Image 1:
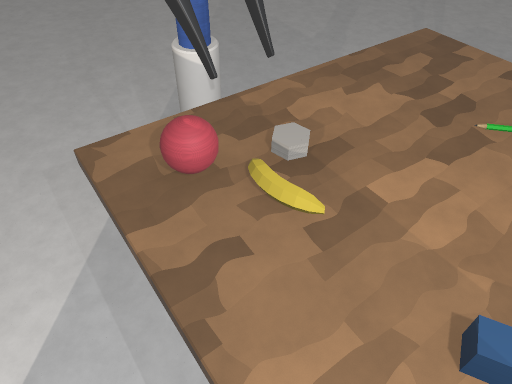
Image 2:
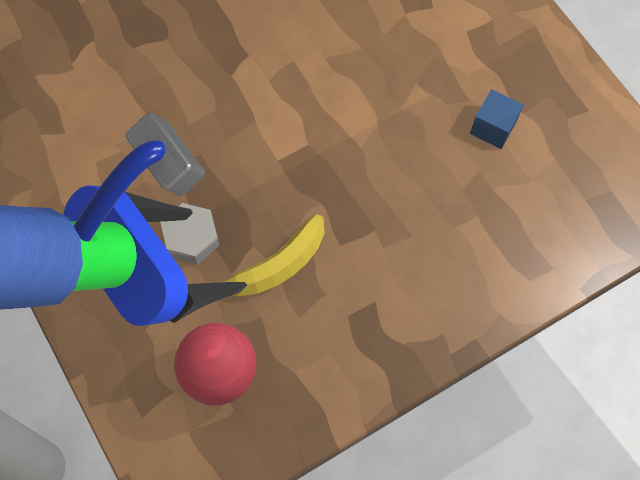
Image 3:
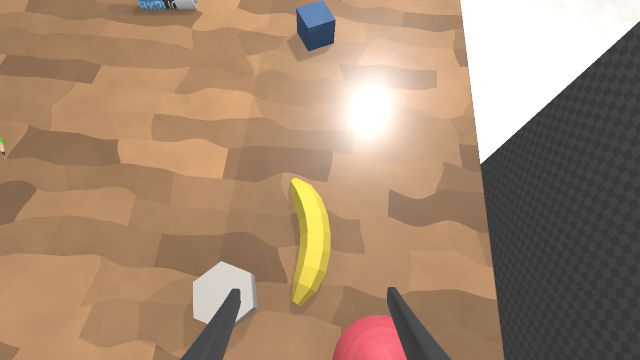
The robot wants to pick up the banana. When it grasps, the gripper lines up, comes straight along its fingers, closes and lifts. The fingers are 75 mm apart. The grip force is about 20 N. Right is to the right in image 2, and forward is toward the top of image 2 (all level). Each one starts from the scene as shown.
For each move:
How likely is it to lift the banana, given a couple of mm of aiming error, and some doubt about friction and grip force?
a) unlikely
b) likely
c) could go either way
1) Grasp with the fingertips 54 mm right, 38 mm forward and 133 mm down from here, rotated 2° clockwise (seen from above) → b
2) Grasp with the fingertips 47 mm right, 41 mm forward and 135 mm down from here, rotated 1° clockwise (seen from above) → b
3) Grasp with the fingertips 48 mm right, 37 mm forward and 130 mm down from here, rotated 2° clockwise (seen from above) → c
